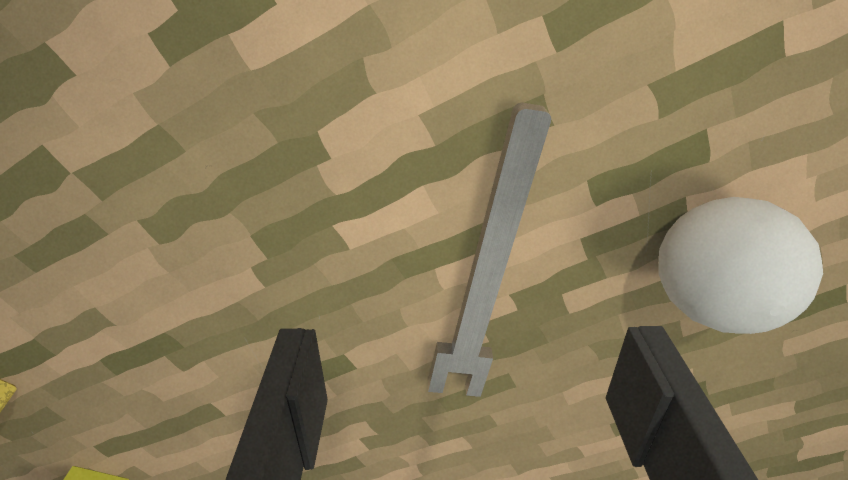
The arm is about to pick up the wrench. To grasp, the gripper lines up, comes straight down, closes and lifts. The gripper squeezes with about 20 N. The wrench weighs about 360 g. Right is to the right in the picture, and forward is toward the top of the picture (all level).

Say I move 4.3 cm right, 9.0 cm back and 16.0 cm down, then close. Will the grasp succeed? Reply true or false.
true
